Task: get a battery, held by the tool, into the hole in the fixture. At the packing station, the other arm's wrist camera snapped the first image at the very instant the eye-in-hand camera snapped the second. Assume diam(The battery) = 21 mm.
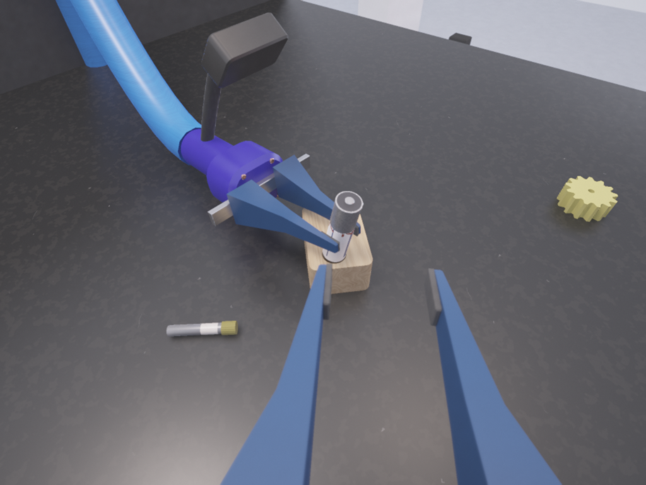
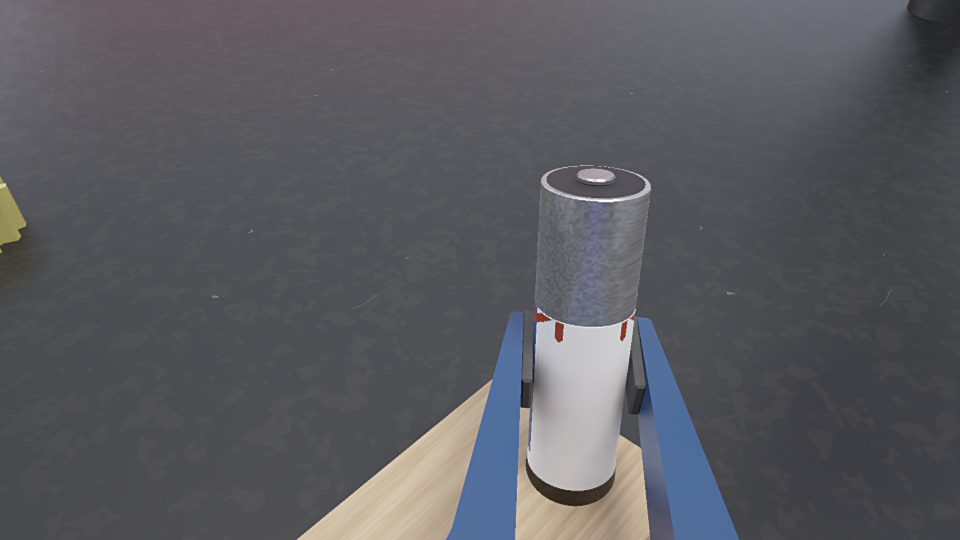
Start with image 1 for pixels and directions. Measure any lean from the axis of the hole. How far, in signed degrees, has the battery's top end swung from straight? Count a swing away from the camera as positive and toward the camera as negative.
-7°
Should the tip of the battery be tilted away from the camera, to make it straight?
No
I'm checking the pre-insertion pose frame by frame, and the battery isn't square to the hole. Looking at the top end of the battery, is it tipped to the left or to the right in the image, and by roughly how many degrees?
To the right, about 8°
